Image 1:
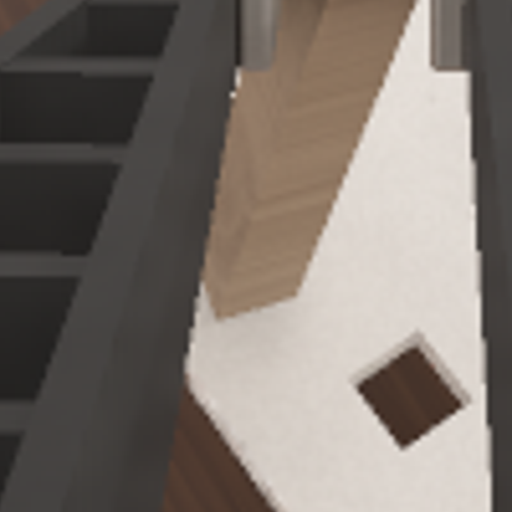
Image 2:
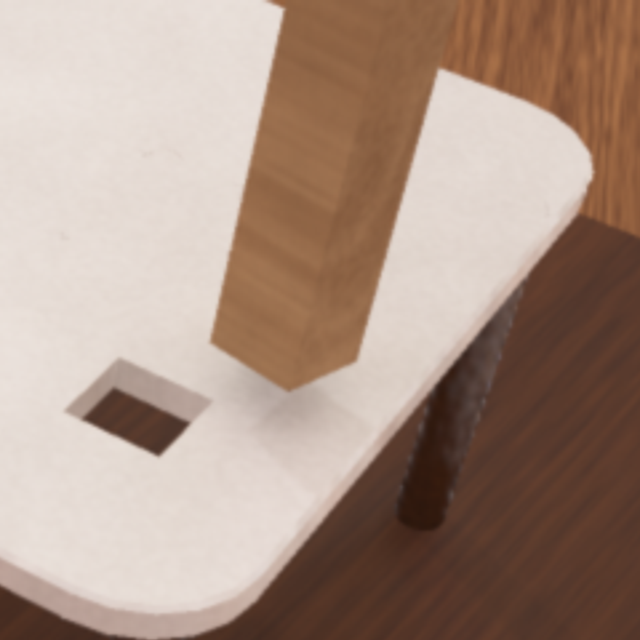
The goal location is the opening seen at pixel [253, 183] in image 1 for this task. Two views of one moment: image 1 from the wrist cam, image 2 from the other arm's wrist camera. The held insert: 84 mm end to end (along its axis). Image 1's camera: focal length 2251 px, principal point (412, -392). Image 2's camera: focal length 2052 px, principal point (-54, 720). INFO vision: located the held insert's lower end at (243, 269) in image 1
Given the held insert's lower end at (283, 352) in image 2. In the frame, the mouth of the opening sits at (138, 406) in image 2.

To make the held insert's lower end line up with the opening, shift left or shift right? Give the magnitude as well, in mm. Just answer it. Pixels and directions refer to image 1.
0.1 mm right

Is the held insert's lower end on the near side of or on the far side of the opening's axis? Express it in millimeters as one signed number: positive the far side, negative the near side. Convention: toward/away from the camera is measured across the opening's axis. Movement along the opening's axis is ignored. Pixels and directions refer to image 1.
-10.3

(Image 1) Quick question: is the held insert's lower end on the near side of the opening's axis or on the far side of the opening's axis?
near side

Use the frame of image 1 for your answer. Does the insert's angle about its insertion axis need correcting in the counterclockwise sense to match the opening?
Yes.

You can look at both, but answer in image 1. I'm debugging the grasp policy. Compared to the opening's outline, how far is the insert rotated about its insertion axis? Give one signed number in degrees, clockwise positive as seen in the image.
15.4°

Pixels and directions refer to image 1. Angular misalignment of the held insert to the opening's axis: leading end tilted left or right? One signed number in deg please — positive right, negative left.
-5.7

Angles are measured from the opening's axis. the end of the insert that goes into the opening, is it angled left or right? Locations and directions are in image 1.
left

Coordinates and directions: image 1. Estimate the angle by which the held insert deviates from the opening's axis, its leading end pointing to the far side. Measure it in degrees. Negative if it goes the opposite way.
3.8

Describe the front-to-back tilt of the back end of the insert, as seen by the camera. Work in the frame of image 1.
Leaning toward the camera
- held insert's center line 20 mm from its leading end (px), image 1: (277, 172)
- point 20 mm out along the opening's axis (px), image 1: (265, 66)
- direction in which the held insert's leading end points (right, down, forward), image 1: [-0.20, 0.62, 0.76]
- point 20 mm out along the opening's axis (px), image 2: (184, 158)
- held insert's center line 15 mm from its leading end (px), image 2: (332, 154)
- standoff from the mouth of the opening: 3.3 mm
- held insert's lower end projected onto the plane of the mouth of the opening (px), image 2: (274, 388)
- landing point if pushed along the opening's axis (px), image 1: (241, 287)
